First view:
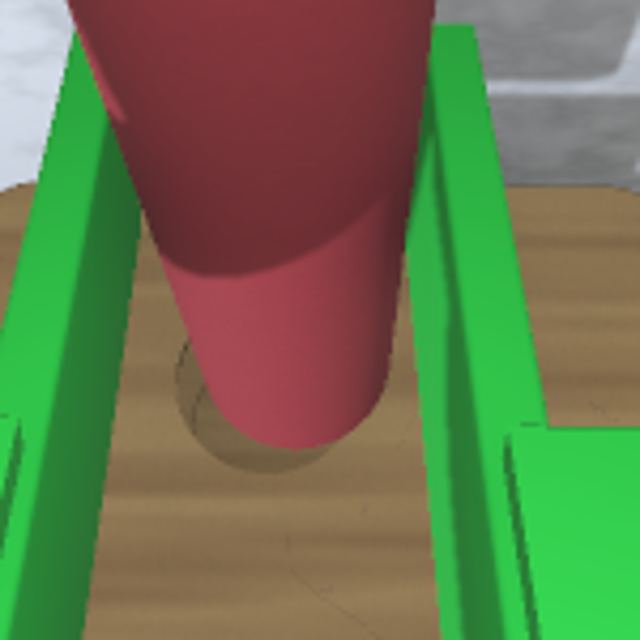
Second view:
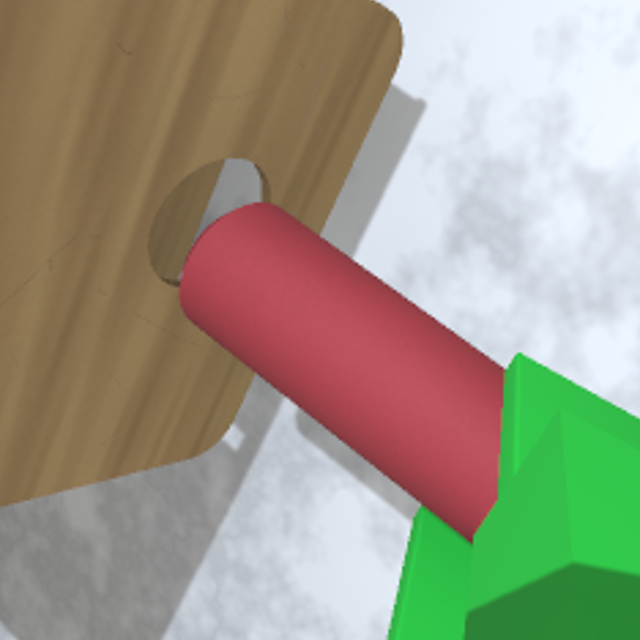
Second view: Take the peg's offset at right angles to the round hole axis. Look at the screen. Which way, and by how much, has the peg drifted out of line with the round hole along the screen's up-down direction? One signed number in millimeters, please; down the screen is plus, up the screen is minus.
+2 mm
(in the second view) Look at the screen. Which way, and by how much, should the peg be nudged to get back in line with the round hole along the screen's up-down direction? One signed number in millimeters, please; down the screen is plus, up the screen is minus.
-2 mm
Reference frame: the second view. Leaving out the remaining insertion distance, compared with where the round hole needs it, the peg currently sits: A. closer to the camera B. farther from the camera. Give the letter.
B
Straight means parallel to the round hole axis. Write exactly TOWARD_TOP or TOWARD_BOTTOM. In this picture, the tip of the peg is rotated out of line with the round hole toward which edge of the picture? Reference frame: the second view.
TOWARD_BOTTOM
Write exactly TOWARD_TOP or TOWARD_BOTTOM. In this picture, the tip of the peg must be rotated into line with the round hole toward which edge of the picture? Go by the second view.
TOWARD_TOP
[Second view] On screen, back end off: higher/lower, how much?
Higher, 2°
